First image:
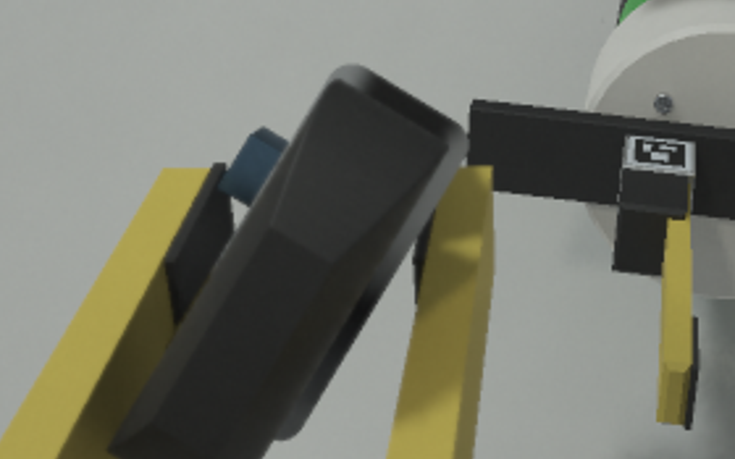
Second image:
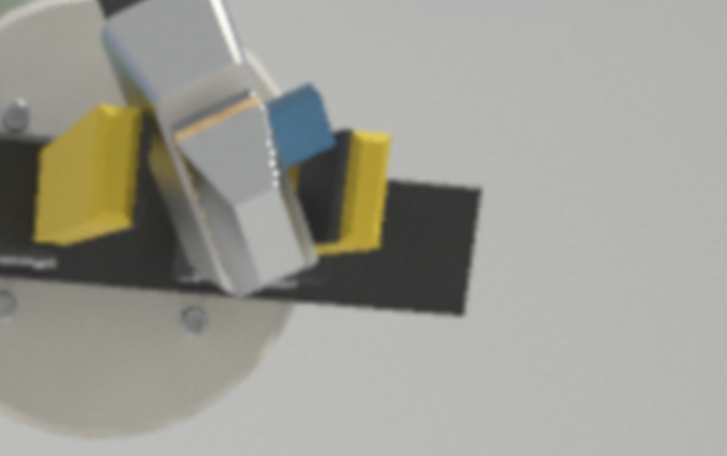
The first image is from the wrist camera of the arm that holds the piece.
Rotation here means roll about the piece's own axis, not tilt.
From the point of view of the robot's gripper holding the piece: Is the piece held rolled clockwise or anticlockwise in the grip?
Clockwise
